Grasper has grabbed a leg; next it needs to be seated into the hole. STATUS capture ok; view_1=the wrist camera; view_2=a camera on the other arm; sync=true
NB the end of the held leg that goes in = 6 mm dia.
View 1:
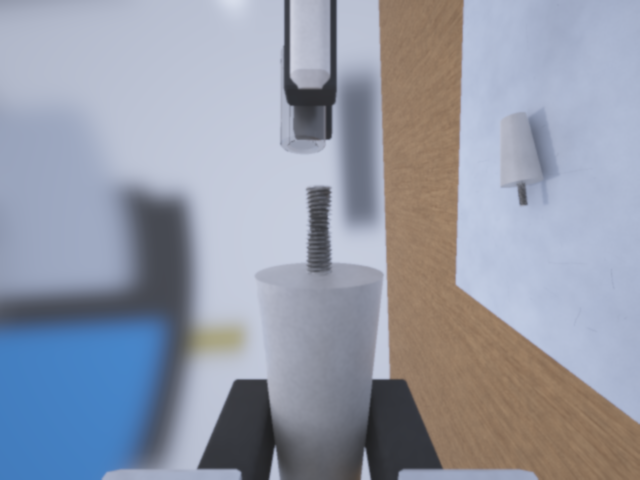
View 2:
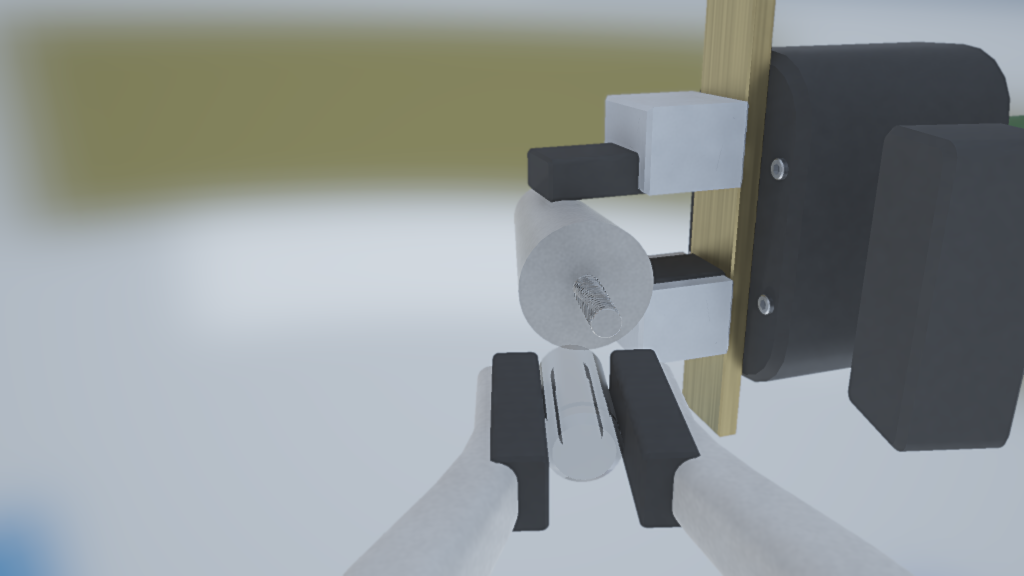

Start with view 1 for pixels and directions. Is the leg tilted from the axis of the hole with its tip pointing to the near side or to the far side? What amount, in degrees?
5° to the near side
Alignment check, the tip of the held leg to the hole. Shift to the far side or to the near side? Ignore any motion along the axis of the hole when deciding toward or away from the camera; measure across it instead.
far side
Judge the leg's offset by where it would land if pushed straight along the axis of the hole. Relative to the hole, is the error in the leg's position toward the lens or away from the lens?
Toward the lens
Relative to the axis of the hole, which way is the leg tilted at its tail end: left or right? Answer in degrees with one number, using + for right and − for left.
1
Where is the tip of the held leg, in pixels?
[318, 186]
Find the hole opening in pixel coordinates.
[302, 146]
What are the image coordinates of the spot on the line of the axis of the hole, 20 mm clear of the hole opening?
[302, 227]
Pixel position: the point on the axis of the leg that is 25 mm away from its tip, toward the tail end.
[319, 299]
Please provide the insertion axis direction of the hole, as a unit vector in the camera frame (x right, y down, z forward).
[0.00, -1.00, 0.02]
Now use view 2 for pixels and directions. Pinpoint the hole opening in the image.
[569, 374]
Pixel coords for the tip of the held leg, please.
[606, 323]
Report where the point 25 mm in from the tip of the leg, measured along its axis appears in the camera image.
[580, 277]
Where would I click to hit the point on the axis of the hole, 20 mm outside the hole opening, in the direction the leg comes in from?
[561, 327]
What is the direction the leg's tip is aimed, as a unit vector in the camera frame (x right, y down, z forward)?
[0.11, 0.34, -0.93]
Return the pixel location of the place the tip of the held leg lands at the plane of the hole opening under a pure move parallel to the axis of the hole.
[616, 351]
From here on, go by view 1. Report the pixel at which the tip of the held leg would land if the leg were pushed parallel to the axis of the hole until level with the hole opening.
[318, 133]
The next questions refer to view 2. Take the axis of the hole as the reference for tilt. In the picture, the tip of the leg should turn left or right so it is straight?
left
